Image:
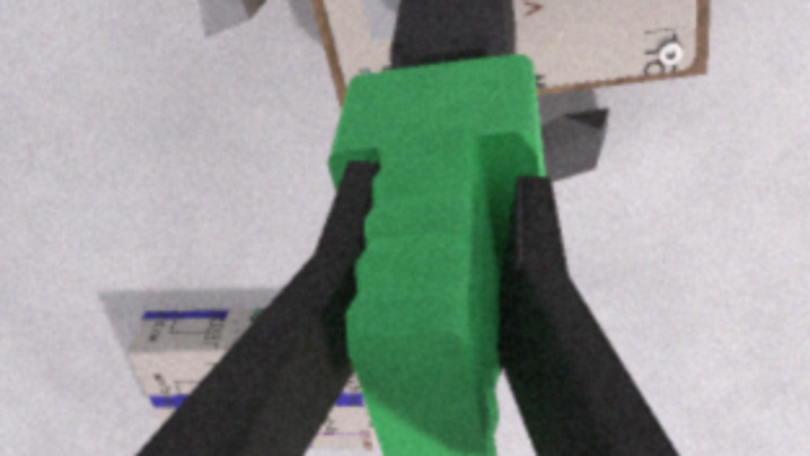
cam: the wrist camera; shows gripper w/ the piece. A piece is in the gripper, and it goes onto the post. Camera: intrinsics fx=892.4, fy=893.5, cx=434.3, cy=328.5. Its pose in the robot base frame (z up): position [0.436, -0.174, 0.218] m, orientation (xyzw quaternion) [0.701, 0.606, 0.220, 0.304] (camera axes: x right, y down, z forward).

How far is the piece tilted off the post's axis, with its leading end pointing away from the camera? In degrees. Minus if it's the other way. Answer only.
0
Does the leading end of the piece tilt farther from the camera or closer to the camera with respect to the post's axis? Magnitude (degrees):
0 degrees
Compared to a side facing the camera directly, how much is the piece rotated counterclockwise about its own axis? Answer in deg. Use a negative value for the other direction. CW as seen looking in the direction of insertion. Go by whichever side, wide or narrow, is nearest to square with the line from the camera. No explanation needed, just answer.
+14
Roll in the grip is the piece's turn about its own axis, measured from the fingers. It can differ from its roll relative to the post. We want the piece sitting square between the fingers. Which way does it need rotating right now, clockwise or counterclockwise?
It needs rotating clockwise, by 13°.
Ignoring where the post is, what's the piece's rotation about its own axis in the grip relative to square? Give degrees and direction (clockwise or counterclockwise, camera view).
13° counterclockwise
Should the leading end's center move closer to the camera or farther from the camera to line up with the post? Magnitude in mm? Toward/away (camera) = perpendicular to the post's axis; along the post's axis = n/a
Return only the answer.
farther, 0.5 mm
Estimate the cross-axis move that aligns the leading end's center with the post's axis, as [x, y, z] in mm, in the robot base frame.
[0.4, -0.5, 0.0]
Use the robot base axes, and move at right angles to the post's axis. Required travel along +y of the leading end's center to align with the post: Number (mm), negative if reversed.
-0.5
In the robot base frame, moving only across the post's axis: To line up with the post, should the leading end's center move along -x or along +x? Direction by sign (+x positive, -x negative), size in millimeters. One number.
+0.4
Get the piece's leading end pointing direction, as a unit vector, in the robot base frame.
[0.00, 0.00, -1.00]
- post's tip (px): (454, 96)
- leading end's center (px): (452, 144)
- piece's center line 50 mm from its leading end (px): (432, 356)
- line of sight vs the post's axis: 29 degrees
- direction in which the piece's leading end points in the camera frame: [0.06, -0.69, 0.72]
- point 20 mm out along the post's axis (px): (448, 157)
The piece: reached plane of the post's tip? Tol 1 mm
no
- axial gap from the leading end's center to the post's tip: 17.0 mm
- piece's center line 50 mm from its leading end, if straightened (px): (433, 356)
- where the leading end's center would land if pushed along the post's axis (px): (456, 94)
